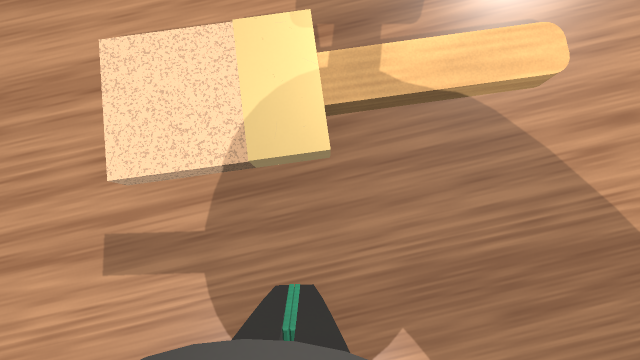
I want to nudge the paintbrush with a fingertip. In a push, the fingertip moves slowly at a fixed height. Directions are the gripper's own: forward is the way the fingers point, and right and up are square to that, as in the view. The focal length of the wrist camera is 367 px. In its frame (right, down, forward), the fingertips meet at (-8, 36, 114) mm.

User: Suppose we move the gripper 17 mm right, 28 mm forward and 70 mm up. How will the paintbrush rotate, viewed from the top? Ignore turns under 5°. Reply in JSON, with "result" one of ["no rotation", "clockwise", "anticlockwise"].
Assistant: {"result": "anticlockwise"}
